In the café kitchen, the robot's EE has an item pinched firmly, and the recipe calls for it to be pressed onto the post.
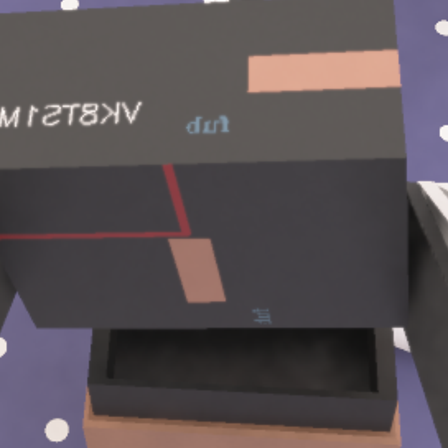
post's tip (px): (241, 336)
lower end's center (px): (219, 253)
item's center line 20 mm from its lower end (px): (194, 153)
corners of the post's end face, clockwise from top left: (97, 277), (390, 290), (398, 400), (86, 384)
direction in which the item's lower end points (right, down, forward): [0.19, 0.64, 0.74]
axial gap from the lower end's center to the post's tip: 14 mm
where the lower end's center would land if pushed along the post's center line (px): (220, 312)
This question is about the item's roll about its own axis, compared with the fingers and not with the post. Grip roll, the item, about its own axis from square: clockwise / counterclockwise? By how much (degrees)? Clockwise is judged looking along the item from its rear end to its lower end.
0 degrees
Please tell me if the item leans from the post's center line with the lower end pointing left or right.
right
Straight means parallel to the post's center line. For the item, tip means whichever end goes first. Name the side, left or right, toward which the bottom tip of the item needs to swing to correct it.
left
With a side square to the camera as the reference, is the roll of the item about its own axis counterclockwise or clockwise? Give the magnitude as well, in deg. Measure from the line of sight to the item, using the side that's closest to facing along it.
14 degrees clockwise
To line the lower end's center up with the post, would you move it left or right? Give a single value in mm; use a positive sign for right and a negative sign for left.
2
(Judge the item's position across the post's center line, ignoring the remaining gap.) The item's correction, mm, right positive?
2 mm
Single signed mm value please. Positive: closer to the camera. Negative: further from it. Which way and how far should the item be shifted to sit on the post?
3
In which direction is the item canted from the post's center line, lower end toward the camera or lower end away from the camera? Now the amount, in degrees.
1 degree away
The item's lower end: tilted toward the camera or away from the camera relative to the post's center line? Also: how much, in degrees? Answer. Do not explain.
1 degree away
